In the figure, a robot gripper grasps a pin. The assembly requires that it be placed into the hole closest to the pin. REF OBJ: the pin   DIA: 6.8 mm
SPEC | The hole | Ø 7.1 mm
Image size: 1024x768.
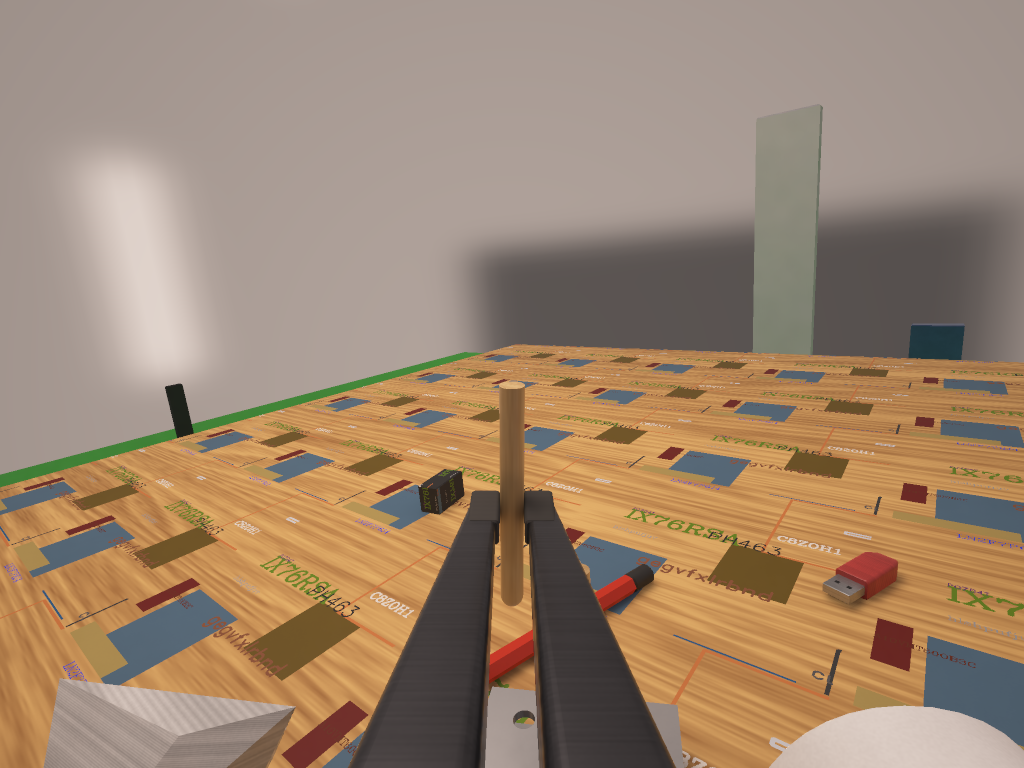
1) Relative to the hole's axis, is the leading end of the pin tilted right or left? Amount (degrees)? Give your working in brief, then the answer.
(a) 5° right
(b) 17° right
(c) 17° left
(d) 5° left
Leading end at x=511, y=603
50 mm back along its center line: x=511, y=452
If it were straight, that would be at x=496, y=447
The difference has a component of 14.8 px right
At about 3.61 px/mm, that's 14.8 / 3.61 = 4.1 mm
Its top leans asin(4.1 / 50) = 5° that way, so its leading end points left
So: d
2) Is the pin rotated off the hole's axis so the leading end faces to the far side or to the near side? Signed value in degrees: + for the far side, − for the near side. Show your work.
Leading end at x=511, y=603
50 mm back along its center line: x=511, y=452
If it were straight, that would be at x=496, y=447
The difference has a component of 5.2 px to the near side
At about 1.24 px/mm, that's 5.2 / 1.24 = 4.2 mm
Its top leans asin(4.2 / 50) = 5° that way, so its leading end points to the far side
So: 5
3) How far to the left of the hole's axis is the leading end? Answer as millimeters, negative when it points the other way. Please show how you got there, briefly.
Leading end at x=511, y=603, hole at x=523, y=719
Gap along the axis ≈ 43.0 mm
Pushed straight in, it lands at x=523, y=721
Its miss has a component of 0.4 px left
Scale that way ≈ 3.12 px/mm
Offset = 0.4 / 3.12 = 0.1 mm
So: 0.1
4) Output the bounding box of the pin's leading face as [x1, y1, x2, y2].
[506, 599, 517, 607]
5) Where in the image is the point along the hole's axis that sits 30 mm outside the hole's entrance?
x=515, y=639
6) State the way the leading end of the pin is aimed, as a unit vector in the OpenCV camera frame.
[0.00, 0.95, 0.30]
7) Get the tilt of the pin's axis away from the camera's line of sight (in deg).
50°
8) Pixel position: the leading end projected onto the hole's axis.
x=512, y=602
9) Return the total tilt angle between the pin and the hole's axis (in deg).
7°
